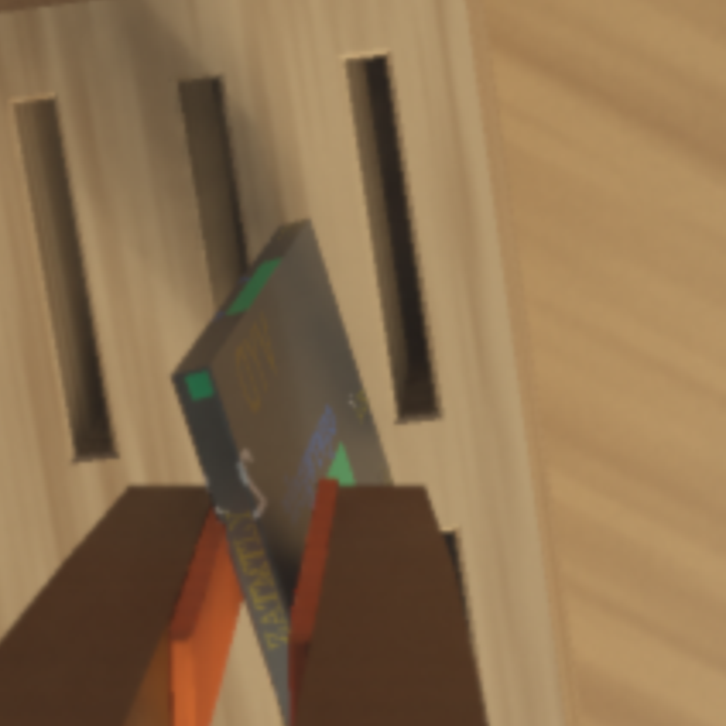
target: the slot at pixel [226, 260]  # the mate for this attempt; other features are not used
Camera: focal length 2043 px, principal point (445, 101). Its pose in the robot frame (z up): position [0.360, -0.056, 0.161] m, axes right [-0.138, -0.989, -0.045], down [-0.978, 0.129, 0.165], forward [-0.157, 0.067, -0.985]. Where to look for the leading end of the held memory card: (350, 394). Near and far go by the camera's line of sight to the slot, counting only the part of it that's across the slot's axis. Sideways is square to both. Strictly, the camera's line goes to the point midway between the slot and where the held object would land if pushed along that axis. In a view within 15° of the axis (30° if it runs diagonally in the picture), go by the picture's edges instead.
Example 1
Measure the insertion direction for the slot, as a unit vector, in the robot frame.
[0.00, 0.00, -1.00]
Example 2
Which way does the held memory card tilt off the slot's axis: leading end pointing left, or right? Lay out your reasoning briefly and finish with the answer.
Leading end at (350, 394)
30 mm back along its center line: (269, 580)
If it were straight, that would be at (296, 576)
The difference has a component of 22.7 px left
At about 19.79 px/mm, that's 22.7 / 19.79 = 1.1 mm
Its rear end leans asin(1.1 / 30) = 2° that way, so its leading end points right
Answer: right
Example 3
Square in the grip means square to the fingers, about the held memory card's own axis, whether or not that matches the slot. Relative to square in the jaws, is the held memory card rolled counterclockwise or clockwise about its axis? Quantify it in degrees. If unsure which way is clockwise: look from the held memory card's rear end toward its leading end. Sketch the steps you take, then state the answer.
Across its leading end, its midline runs from (335, 398) to (365, 390)
Square in the fingers, that would run from (334, 394) to (366, 395)
So it's rolled about 17° counterclockwise
Answer: counterclockwise, 17°
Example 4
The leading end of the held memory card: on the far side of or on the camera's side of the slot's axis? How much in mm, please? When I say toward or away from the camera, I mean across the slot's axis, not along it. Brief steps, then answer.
Leading end at (350, 394), slot at (226, 260)
Gap along the axis ≈ 5.0 mm
Pushed straight in, it lands at (357, 372)
Its miss has a component of 49.5 px away from the camera
Scale that way ≈ 14.37 px/mm
Offset = 49.5 / 14.37 = 3.4 mm
Answer: far side, 3.4 mm
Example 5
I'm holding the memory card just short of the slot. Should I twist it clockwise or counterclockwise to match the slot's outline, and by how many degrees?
Clockwise, 9 degrees.
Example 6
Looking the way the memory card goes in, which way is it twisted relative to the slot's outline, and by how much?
Counterclockwise, 9°
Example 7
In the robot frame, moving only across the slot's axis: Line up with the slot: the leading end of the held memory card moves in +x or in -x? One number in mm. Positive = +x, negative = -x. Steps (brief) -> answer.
Move right ≈ -11.1 mm, along [-0.53, -0.85, 0.00]
Move away from the camera ≈ -3.4 mm, along [-0.85, 0.53, 0.00]
x: -11.1 × -0.53 + -3.4 × -0.85 = 8.8 mm
Answer: 8.8
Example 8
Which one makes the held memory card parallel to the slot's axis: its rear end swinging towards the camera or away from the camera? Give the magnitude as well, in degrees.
towards, 1°
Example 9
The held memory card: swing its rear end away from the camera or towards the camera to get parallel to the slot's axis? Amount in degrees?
towards, 1°
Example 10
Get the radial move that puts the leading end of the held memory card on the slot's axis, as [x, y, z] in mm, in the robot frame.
[8.7, 7.6, 0.0]
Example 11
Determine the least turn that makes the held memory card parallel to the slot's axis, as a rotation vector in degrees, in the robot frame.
[3, 0, 0]
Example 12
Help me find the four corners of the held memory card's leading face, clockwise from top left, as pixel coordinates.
(279, 225), (310, 216), (419, 560), (388, 567)
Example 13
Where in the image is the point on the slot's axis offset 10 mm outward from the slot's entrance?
(201, 299)
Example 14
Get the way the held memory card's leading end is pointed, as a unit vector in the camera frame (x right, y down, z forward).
[0.09, -0.17, 0.98]
